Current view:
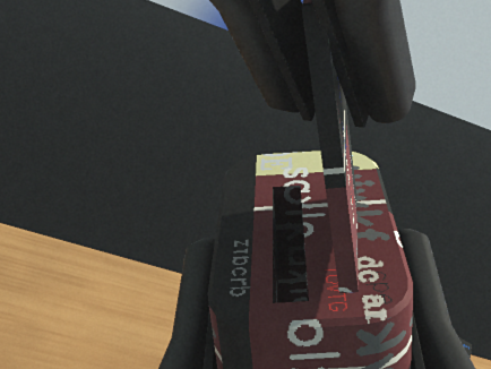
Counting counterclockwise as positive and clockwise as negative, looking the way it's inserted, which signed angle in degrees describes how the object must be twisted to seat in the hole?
5.5°

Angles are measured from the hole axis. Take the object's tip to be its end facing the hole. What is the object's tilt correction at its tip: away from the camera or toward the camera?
The tip needs 3.7° away from the camera.

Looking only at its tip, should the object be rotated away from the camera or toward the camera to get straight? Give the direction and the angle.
Away from the camera, 3.7°

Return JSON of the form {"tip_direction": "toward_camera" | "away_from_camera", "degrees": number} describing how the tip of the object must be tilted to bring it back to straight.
{"tip_direction": "away_from_camera", "degrees": 3.7}

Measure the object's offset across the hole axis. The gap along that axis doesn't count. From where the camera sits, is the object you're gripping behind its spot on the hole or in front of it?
In front

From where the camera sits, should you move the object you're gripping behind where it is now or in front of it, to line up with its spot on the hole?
Behind

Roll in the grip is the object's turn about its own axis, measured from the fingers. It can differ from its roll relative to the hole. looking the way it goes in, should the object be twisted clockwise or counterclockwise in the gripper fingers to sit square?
clockwise

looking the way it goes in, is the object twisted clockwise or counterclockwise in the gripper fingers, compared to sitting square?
counterclockwise

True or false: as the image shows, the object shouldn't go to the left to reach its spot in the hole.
False

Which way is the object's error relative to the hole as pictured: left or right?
Right

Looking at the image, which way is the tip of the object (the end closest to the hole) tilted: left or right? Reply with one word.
right

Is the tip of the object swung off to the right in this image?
Yes.
